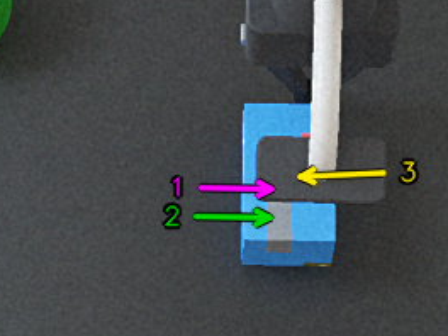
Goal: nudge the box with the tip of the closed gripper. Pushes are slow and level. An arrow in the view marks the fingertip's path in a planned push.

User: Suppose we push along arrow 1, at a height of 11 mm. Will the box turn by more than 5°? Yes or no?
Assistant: No
